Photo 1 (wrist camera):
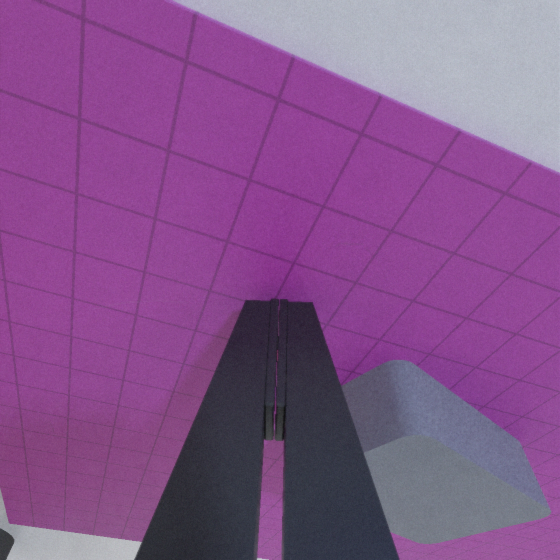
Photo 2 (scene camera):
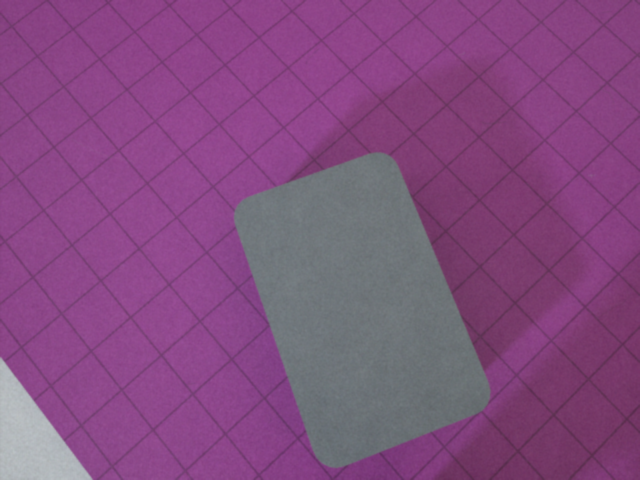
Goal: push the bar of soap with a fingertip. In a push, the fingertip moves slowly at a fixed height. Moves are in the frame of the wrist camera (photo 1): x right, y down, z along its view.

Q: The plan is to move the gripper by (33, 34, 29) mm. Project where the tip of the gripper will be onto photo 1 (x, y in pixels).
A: (368, 404)

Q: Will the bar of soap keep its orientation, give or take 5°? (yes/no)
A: yes
